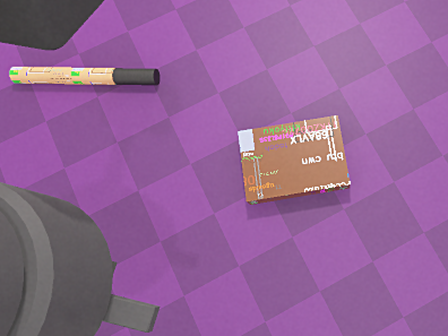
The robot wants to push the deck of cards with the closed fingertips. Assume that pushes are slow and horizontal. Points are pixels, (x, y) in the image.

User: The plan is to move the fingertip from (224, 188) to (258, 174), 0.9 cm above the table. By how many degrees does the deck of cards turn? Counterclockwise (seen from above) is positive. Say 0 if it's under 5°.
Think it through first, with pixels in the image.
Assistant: In the image, it goes mostly right.
The center of mass is at (294, 159).
The push's line passes through the center of mass.
Pushing right, through the center of mass, slides it with almost no turn.
Answer: 0
